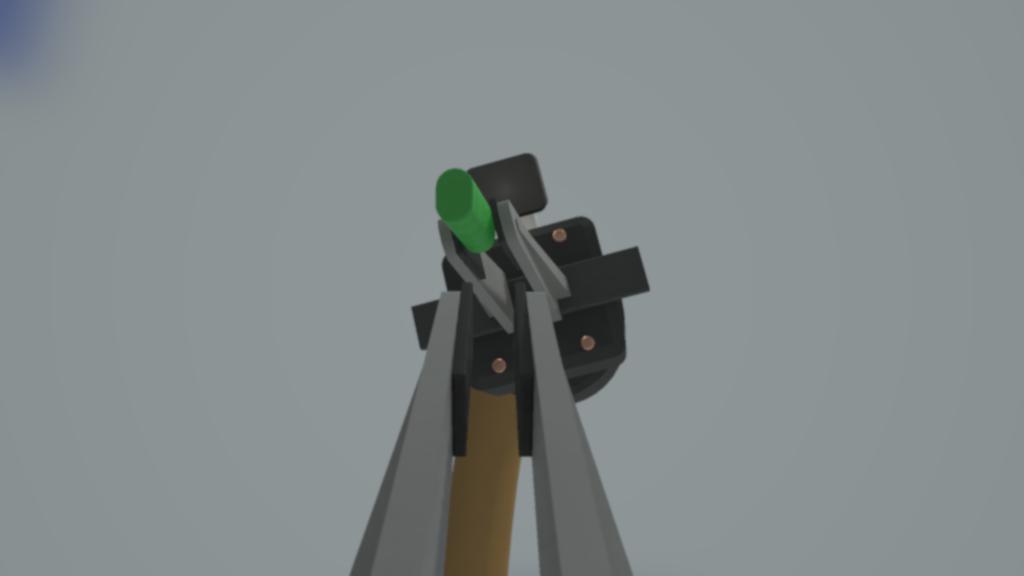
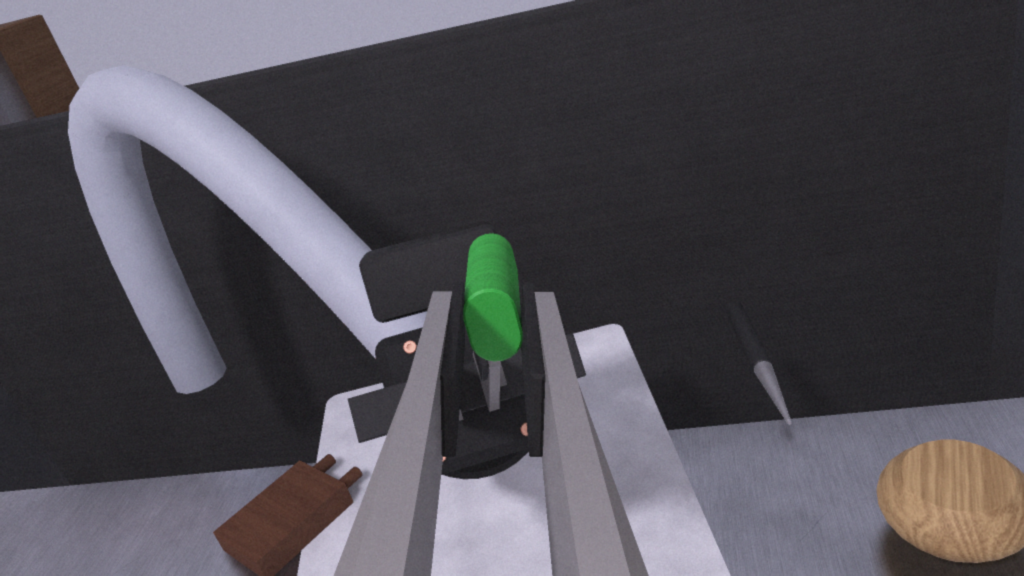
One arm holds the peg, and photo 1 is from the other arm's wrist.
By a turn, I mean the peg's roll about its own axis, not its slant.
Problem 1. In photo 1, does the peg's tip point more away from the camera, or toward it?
toward
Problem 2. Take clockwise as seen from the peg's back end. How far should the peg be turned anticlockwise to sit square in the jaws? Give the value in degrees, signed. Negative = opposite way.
-14.0
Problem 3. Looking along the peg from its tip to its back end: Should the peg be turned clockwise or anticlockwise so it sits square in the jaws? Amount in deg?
14.0° anticlockwise
